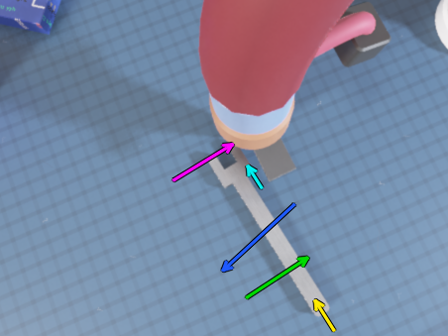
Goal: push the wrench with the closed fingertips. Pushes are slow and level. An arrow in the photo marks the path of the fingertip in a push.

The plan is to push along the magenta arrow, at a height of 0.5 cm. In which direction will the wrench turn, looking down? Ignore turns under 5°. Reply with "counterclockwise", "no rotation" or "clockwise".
clockwise

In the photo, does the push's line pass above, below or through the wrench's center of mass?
Above it

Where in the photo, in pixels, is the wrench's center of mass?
(265, 220)

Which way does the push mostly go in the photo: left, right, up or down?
right

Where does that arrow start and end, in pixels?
From (173, 180) to (232, 144)
